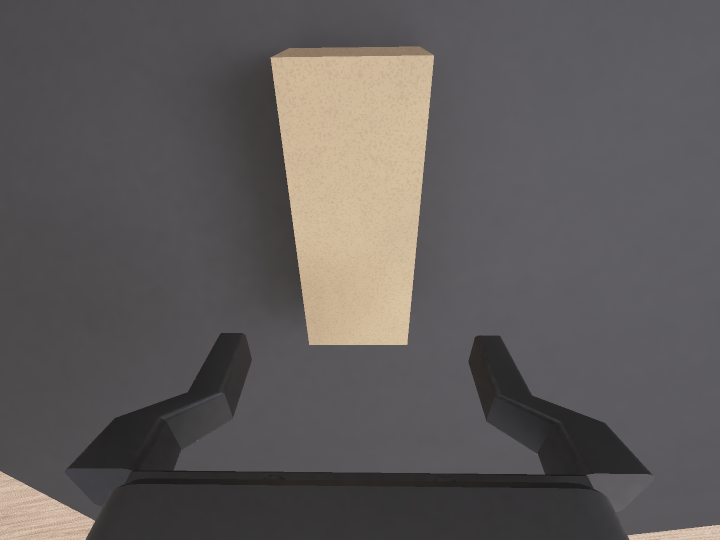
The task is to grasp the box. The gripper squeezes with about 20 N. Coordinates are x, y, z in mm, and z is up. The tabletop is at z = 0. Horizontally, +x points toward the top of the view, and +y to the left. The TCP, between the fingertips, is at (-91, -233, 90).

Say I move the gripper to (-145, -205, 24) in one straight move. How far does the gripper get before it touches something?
About 73 mm

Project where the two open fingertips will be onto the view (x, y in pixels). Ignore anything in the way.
(246, 324) and (377, 325)
